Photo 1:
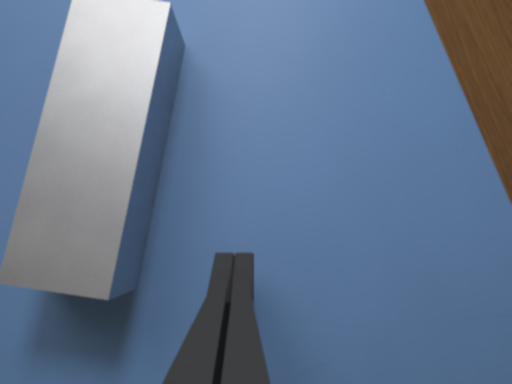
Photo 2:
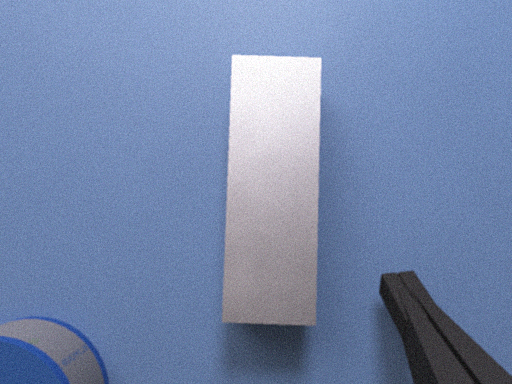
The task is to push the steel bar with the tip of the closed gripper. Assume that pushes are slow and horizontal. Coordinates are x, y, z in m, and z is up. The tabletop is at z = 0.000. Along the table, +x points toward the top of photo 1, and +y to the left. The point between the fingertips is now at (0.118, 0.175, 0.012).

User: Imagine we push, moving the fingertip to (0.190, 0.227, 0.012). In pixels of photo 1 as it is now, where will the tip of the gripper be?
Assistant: (129, 112)

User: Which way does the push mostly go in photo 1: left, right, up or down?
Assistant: up

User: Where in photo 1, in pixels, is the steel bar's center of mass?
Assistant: (107, 143)

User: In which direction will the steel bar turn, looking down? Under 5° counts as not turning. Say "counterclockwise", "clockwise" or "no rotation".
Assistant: counterclockwise
